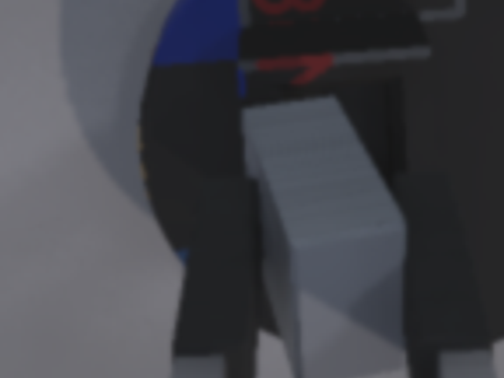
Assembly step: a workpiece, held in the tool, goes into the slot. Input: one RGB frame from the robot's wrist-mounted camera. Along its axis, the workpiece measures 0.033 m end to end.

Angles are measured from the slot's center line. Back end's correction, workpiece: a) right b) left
b
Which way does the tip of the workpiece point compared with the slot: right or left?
Left
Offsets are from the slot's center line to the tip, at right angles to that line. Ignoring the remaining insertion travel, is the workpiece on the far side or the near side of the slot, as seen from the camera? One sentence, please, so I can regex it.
It is on the near side.
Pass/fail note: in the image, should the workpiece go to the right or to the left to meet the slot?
To the right
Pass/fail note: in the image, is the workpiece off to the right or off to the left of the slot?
Off to the left
